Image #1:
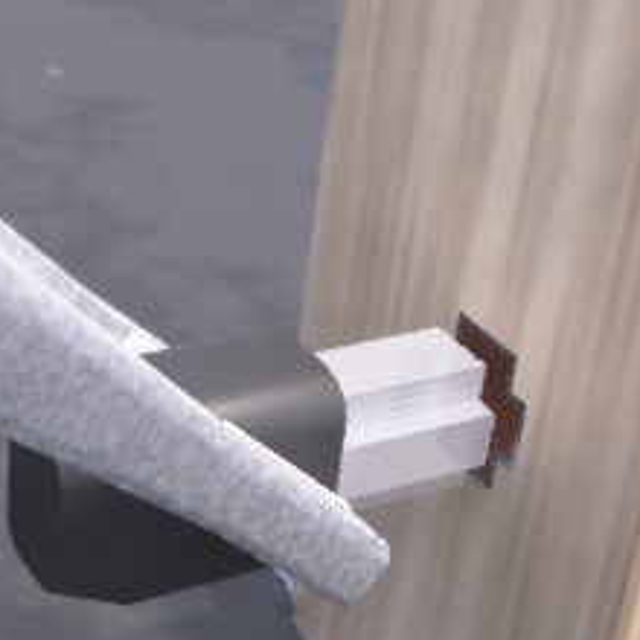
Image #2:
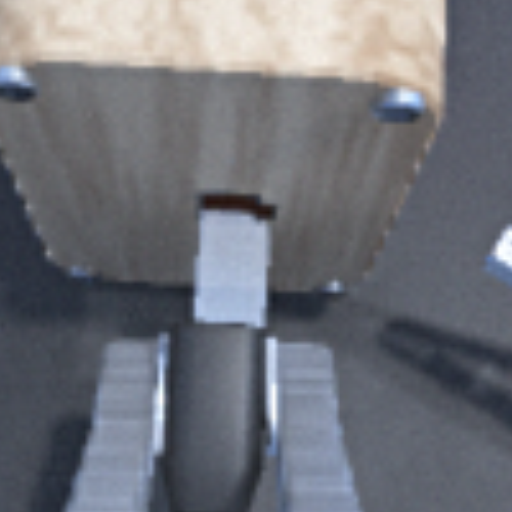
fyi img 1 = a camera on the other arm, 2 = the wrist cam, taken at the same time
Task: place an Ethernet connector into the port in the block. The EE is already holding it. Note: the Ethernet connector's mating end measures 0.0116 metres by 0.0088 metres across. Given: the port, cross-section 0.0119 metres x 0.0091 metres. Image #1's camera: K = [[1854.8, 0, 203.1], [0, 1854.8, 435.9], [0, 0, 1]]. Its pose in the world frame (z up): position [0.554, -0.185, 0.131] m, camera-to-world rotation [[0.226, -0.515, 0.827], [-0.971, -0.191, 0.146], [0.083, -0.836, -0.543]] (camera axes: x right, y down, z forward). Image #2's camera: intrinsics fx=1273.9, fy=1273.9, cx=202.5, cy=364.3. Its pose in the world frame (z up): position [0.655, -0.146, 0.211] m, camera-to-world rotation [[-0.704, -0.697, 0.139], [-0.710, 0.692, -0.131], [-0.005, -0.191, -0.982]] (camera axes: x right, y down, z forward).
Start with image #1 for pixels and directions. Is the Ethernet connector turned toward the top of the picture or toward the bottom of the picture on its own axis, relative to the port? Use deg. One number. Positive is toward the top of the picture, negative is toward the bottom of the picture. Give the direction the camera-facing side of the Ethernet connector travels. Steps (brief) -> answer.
Across its leading end, its midline runs from (443, 462) to (464, 345)
Matched to the port, that would run from (443, 462) to (464, 345)
So it's rolled about 0°
=> 0
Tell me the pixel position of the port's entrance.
(475, 401)
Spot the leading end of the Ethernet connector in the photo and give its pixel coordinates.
(453, 405)
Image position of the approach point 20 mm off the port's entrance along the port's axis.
(271, 449)
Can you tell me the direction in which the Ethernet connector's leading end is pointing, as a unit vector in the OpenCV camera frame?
[0.88, -0.20, 0.44]
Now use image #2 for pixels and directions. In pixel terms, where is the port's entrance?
(229, 209)
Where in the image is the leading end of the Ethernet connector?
(227, 224)
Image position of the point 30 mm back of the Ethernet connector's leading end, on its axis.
(212, 452)
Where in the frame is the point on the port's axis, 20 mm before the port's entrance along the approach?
(219, 358)
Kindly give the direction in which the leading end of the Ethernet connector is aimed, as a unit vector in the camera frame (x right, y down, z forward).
[0.06, -0.98, 0.19]
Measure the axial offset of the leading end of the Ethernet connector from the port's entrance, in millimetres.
2.2 mm
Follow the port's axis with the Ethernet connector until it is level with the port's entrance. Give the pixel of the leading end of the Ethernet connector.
(228, 209)
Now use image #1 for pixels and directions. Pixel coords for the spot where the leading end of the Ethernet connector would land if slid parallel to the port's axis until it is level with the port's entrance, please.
(474, 400)
